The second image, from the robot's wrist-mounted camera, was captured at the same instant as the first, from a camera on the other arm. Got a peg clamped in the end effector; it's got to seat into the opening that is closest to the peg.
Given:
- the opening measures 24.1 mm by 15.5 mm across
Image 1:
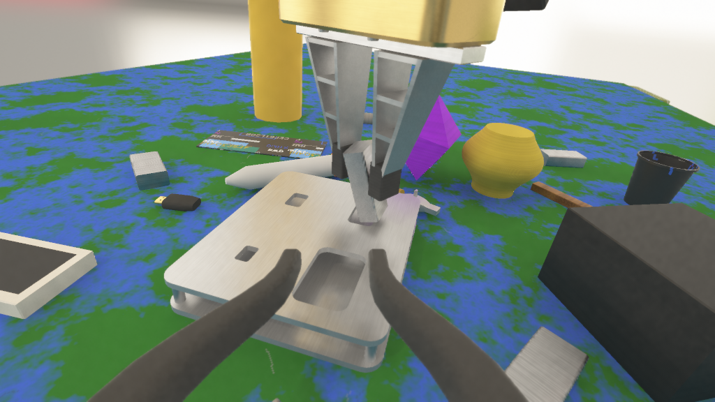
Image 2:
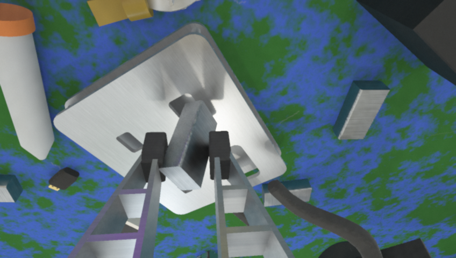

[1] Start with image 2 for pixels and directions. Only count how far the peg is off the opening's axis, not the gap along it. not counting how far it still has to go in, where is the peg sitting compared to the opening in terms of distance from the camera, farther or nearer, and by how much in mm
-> nearer, 1.5 mm

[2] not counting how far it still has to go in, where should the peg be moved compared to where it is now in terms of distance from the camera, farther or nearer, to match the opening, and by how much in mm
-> farther, 1.5 mm

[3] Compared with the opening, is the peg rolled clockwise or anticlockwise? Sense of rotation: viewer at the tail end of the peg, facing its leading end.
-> clockwise

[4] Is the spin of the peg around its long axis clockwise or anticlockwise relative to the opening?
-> clockwise

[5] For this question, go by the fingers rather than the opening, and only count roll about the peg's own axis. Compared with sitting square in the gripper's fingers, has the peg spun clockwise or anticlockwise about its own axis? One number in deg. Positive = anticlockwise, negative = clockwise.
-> +28

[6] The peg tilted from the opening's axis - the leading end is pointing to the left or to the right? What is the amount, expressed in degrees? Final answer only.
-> right, 14 deg

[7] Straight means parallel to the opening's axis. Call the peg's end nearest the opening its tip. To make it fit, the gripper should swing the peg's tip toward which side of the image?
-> Left

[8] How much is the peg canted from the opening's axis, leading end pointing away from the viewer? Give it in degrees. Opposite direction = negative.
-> -11

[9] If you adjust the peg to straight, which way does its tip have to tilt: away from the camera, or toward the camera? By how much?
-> Away from the camera, 11 degrees
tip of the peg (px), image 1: [373, 213]
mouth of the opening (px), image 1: [363, 214]
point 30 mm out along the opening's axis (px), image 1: [368, 171]
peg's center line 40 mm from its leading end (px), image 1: [360, 152]
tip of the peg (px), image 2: [201, 114]
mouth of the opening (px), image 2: [189, 112]
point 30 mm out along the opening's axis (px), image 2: [187, 146]
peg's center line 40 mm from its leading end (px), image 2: [182, 172]
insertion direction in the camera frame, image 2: [-0.09, -0.64, 0.76]
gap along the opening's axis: 4.3 mm
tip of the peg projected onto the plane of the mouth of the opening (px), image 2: [201, 110]
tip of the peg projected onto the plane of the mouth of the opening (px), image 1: [373, 219]

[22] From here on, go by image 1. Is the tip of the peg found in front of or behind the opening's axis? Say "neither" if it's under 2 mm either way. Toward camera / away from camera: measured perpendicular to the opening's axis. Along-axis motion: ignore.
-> in front

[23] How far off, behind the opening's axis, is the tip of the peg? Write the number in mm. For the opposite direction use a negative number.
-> -4.1
